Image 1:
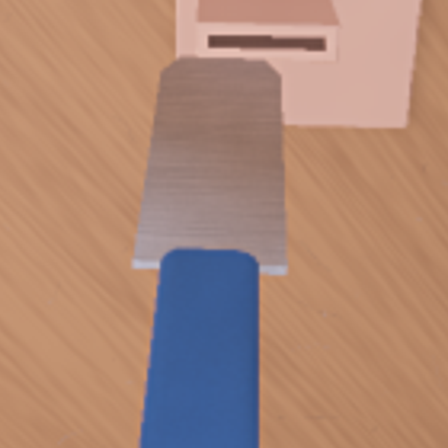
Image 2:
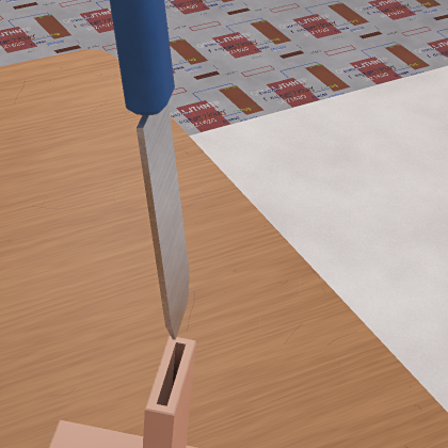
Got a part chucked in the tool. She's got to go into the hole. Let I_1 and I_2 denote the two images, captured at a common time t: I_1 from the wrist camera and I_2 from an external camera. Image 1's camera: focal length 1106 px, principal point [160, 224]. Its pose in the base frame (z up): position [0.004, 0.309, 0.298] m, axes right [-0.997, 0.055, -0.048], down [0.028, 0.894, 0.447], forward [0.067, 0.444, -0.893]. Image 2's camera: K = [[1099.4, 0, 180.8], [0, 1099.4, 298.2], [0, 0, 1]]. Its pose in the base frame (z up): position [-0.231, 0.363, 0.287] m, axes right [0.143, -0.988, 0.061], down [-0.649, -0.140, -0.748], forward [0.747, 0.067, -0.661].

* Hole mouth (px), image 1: [267, 42]
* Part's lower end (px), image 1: [221, 59]
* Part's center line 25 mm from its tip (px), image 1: [218, 120]
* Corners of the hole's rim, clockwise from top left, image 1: [208, 34], [327, 37], [326, 50], [208, 48]
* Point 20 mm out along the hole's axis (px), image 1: [271, 71]
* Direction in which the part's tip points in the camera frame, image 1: [0.07, -0.59, 0.80]
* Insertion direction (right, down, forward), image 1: [0.05, -0.45, 0.89]
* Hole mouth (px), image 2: [171, 373]
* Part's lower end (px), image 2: [180, 320]
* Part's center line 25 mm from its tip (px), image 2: [171, 250]
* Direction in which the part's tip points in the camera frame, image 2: [0.10, 0.78, 0.61]
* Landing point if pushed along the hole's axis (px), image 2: [178, 349]
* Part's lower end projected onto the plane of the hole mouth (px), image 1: [221, 42]
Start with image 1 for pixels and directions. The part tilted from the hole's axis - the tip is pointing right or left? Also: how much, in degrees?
2 degrees right
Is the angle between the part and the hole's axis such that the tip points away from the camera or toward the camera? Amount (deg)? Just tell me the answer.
10 degrees toward
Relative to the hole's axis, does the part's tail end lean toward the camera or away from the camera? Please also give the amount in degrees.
10 degrees away
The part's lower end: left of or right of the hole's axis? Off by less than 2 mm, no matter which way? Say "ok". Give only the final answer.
Left
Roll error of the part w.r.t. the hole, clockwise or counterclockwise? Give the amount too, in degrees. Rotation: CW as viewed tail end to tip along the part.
0 degrees
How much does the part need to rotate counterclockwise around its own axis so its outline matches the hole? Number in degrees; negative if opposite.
0
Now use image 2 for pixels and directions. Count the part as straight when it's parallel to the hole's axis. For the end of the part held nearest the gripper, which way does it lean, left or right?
left
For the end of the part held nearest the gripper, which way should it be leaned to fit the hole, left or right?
right
